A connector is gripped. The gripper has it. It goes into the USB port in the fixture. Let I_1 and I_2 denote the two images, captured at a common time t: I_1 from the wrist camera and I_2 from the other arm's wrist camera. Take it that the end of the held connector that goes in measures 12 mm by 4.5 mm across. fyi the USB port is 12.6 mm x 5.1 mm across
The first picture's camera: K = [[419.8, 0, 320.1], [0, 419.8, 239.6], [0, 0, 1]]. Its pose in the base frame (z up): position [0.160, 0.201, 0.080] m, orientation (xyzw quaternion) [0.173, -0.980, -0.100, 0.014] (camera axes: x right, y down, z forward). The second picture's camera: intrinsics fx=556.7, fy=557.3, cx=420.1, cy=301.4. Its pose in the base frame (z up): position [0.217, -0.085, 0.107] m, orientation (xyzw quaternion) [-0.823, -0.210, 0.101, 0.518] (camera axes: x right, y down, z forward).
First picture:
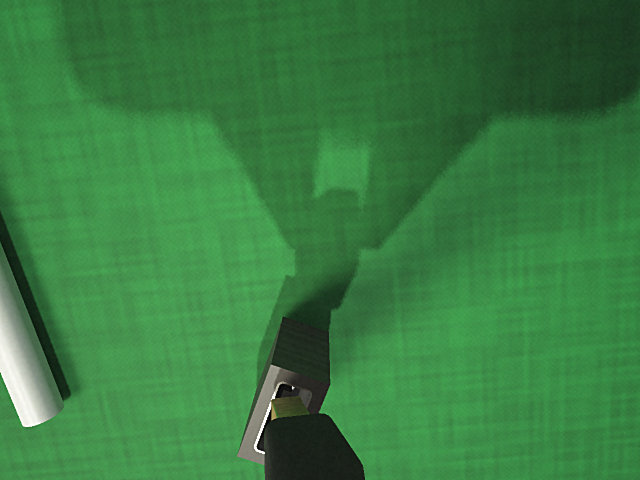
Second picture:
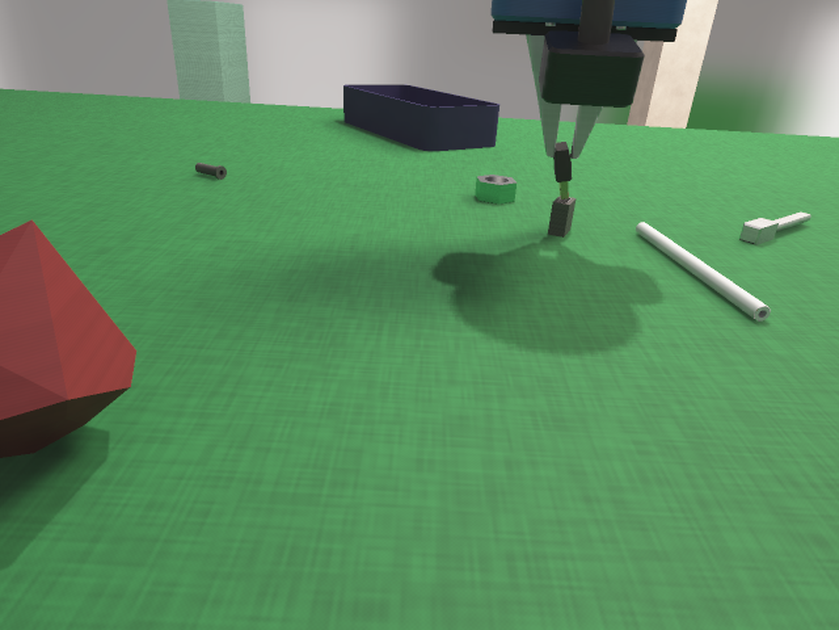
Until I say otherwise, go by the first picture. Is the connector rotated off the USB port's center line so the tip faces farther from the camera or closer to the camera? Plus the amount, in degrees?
16° farther
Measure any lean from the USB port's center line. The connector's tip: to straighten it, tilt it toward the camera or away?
Toward, by 16°.
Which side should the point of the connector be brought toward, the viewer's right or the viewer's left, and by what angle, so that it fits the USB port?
The viewer's right, 11°
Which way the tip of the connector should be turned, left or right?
It should be turned to the right.
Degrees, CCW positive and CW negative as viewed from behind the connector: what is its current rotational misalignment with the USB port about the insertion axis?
20°
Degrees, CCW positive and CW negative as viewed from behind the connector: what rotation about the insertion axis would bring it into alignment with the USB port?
-20°
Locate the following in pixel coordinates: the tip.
(286, 436)
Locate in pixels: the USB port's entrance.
(282, 421)
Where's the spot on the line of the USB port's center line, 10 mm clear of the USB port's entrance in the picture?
(275, 466)
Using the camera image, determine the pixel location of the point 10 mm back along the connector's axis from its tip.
(297, 468)
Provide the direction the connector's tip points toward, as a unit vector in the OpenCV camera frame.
[-0.22, 0.05, 0.97]
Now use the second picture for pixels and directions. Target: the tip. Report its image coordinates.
(563, 194)
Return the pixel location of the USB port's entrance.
(564, 200)
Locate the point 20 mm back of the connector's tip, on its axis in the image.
(562, 163)
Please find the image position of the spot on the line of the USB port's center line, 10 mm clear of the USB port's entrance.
(567, 183)
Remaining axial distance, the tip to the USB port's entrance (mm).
3.3 mm
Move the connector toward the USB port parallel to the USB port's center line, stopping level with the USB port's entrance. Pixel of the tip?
(563, 199)
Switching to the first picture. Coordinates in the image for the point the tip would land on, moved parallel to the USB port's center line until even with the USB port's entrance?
(288, 423)
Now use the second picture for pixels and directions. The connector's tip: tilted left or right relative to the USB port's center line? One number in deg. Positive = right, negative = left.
11
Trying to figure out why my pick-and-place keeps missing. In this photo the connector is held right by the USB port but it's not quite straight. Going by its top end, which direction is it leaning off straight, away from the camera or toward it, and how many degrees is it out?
Toward the camera, 17°
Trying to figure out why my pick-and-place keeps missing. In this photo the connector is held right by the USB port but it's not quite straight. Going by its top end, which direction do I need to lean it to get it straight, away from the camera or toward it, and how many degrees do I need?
Away from the camera, 17°
